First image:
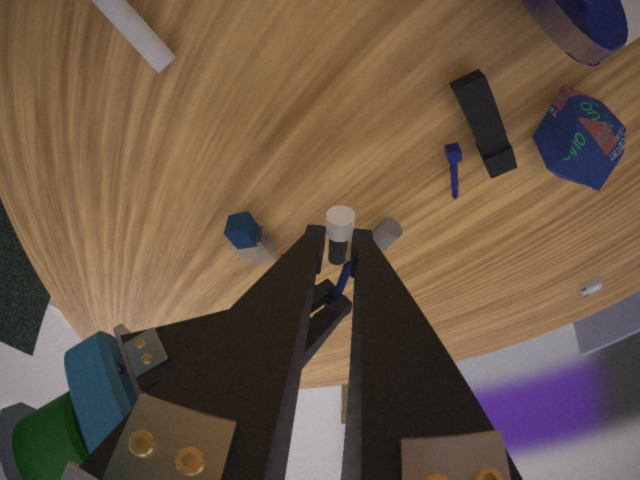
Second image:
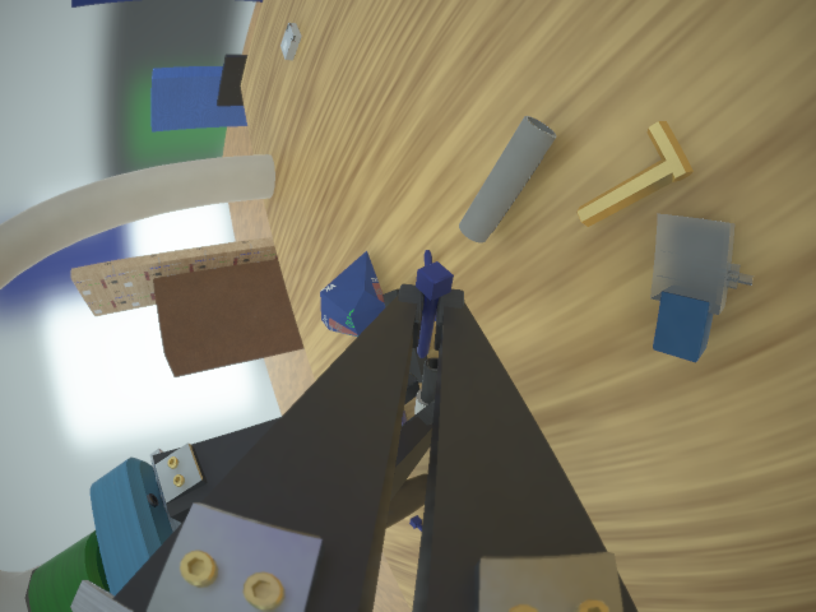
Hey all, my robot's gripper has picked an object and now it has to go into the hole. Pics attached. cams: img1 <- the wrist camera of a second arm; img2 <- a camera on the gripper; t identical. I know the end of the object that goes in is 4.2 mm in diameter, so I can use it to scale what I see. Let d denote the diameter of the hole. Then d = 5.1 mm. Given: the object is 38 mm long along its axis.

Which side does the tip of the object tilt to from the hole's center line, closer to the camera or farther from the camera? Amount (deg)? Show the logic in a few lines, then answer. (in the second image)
If it were straight, the object would be seen about 49° from end-on
It's seen about 38° from end-on
Its tail end leans 49 - 38 = 11° closer to the camera, so its tip points farther from the camera
So: farther, 11°

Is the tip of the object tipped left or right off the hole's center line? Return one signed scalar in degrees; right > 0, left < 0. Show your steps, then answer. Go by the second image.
Tip at [422, 355]
30 mm back along its center line: [432, 292]
If it were straight, that would be at [429, 280]
The difference has a component of 4.2 px right
At about 3.39 px/mm, that's 4.2 / 3.39 = 1.2 mm
Its tail end leans asin(1.2 / 30) = 2° that way, so its tip points left
So: -2

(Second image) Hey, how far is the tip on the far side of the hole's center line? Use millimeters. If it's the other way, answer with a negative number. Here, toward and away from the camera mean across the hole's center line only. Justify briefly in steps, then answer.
The second image: tip at [422, 355], hole at [435, 363]
The first image: tip at [349, 262], hole at [336, 258]
Let g be the gap along the axis, d the offset away from the second image's camera, and s the offset to the right in the second image
s ≈ -4.8 mm
In the second image it looks 2.2 mm out along the axis: 0.74 g + 0.67 d + 0.02 s = 2.2
In the first image it looks 1.2 mm out along the axis: 0.62 g - 0.56 d - 0.55 s = 1.2
Solving: g = 0.4 mm, d = 3.0 mm
So: 3.0
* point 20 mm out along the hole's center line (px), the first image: [334, 284]
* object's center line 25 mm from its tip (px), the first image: [336, 296]
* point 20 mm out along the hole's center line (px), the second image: [441, 316]
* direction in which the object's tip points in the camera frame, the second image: [-0.07, 0.70, 0.71]
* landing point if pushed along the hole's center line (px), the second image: [422, 356]
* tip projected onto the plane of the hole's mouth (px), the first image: [349, 262]

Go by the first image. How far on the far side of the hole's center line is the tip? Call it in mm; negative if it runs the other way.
-1.0

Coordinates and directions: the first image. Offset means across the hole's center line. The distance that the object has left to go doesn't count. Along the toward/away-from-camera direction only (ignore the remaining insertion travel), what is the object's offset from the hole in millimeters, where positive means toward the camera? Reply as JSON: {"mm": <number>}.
{"mm": 1.0}
